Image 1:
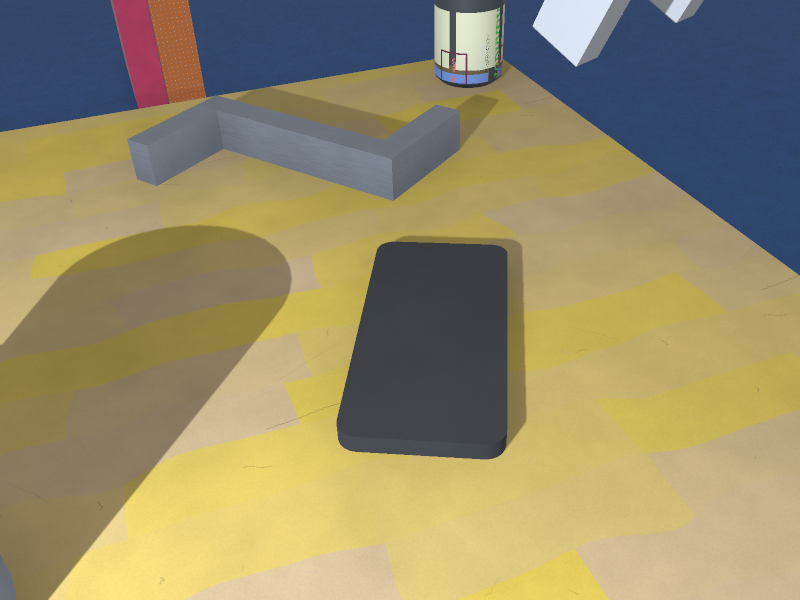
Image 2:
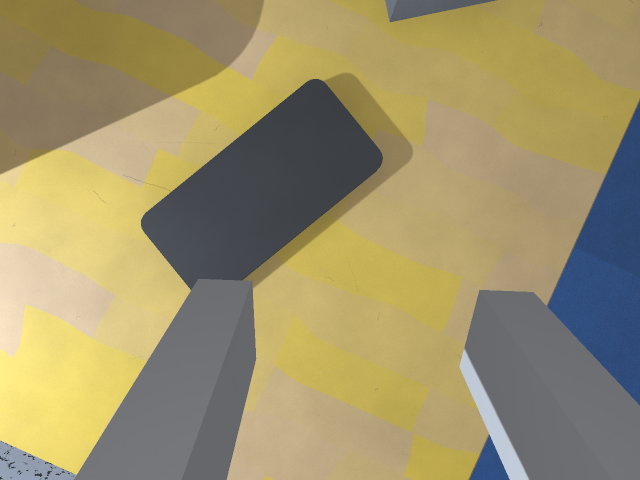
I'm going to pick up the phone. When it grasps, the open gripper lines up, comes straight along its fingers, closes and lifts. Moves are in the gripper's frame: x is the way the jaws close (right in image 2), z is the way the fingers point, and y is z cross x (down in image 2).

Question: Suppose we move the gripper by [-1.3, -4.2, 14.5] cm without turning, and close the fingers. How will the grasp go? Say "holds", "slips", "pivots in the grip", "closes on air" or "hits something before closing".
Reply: closes on air

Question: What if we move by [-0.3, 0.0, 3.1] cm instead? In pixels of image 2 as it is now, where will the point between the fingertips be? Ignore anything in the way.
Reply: [343, 258]

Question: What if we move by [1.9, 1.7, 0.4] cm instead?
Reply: [427, 369]

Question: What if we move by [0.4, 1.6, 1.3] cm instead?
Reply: [366, 342]

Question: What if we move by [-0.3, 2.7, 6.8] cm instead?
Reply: [335, 273]

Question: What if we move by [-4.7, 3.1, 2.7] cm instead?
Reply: [203, 341]

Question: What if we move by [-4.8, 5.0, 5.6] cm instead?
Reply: [227, 331]
